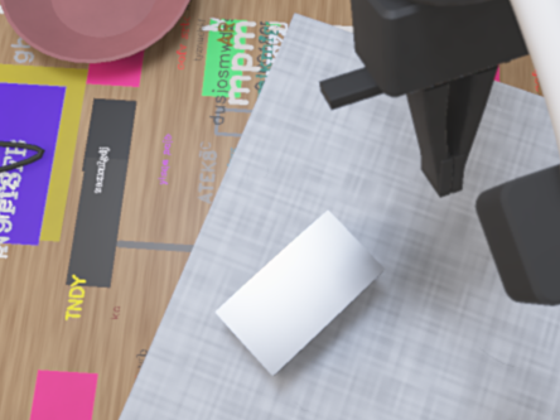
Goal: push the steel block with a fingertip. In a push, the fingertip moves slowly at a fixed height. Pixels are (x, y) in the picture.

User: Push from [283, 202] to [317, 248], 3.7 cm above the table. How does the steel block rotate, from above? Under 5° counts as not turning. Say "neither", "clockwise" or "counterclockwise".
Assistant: clockwise
